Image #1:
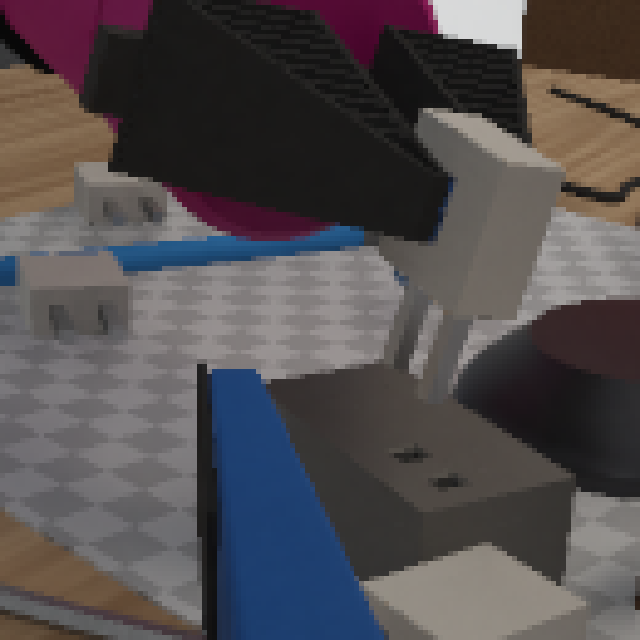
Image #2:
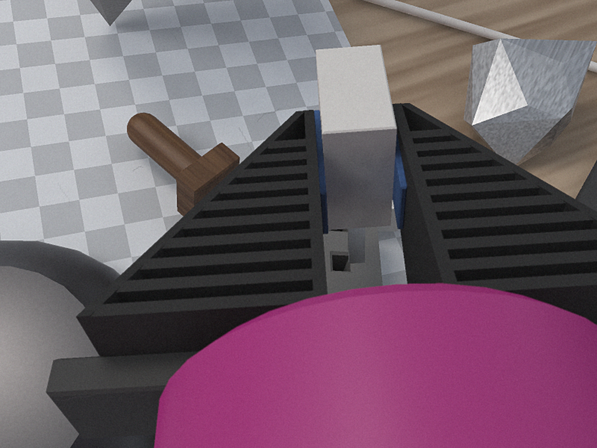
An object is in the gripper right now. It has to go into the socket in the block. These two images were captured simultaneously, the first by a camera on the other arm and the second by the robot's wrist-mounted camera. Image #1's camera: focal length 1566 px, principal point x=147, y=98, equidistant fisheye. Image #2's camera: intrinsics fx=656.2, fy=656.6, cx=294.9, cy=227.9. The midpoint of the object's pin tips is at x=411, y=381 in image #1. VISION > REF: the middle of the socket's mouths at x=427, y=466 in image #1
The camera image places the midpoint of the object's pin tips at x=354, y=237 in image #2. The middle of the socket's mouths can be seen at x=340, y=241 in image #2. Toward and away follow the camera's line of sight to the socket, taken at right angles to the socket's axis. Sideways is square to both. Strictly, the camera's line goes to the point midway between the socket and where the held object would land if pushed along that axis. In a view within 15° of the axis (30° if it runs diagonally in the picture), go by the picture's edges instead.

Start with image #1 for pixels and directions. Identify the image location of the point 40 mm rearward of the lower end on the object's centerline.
x=484, y=166

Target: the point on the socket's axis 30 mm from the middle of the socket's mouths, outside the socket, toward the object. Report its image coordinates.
x=439, y=301

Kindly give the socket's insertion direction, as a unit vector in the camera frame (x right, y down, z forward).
[-0.01, 0.98, 0.20]

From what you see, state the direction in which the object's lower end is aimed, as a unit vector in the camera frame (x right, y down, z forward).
[-0.25, 0.94, 0.25]

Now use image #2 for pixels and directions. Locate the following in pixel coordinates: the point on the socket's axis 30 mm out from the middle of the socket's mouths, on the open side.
x=366, y=173

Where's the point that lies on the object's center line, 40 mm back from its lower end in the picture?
x=353, y=106

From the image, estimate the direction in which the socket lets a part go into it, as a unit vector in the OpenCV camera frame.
[-0.14, 0.52, 0.84]

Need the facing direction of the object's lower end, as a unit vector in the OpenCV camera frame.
[0.07, 0.64, 0.76]

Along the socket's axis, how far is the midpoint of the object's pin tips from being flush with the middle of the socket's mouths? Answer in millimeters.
13.4 mm

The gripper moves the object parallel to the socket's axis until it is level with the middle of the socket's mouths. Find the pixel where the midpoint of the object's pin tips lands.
x=343, y=263

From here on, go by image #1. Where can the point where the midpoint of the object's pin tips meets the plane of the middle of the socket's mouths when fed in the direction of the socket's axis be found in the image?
x=406, y=452

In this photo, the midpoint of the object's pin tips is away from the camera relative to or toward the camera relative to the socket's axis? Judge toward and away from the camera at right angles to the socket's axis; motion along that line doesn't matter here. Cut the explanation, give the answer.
away

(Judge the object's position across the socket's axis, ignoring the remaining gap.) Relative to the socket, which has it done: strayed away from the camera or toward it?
away

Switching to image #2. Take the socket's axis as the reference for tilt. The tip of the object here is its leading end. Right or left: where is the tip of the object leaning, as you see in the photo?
right
